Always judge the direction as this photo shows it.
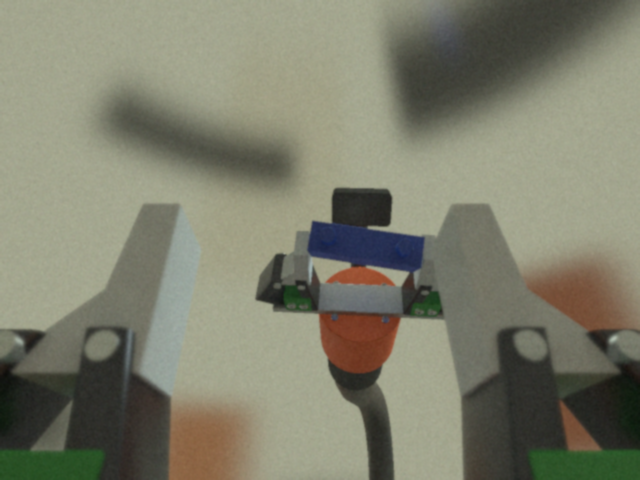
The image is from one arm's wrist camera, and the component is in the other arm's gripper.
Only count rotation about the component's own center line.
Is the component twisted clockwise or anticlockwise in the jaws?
clockwise
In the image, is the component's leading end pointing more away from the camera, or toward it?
toward
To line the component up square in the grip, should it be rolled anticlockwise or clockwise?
anticlockwise
